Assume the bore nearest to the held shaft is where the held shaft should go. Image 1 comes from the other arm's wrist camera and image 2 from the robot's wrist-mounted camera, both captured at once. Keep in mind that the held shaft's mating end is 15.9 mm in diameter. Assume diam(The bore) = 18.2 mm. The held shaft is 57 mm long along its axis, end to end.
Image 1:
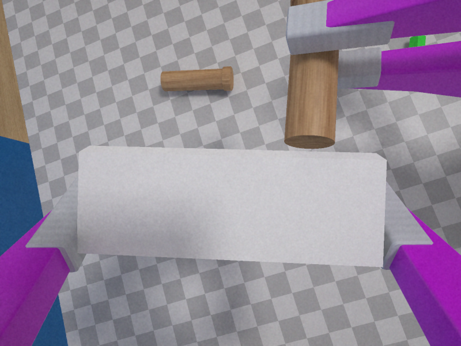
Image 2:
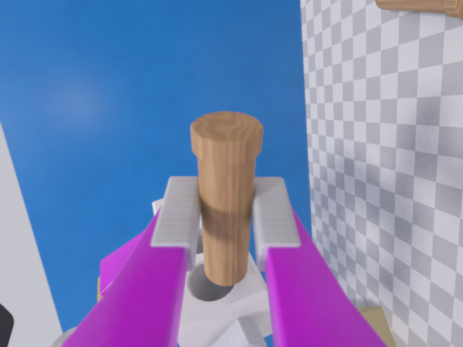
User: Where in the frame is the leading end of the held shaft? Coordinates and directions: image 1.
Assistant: [308, 142]
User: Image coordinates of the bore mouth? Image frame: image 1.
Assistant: [308, 155]
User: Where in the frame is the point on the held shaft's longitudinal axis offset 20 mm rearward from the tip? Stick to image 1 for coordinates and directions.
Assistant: [312, 84]
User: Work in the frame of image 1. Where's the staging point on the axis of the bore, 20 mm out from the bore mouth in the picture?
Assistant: [311, 89]
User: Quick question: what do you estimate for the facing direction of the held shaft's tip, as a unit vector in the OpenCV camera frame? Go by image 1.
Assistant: [-0.10, 0.98, -0.16]
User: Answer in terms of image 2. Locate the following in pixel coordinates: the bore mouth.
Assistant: [212, 277]
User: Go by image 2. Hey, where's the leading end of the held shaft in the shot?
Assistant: [226, 266]
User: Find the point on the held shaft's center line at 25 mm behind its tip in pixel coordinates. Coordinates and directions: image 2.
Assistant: [226, 217]
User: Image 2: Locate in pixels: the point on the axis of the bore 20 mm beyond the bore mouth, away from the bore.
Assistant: [200, 242]
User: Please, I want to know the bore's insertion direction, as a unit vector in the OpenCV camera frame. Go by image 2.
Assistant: [0.17, 0.81, 0.56]
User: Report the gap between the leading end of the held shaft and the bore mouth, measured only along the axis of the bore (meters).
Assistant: 0.004
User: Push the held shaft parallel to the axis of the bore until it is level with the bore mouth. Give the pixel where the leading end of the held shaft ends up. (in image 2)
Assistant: [228, 274]
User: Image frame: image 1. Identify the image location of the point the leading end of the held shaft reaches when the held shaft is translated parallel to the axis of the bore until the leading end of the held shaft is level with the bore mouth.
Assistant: [308, 156]
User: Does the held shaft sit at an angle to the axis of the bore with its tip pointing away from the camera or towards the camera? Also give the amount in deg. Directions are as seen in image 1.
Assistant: 10° towards
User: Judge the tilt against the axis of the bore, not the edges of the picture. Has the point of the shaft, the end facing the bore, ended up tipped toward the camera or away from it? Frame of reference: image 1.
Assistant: Toward the camera
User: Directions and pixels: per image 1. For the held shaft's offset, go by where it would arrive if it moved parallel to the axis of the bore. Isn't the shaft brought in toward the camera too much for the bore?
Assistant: No
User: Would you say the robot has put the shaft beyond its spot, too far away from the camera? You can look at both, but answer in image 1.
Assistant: Yes
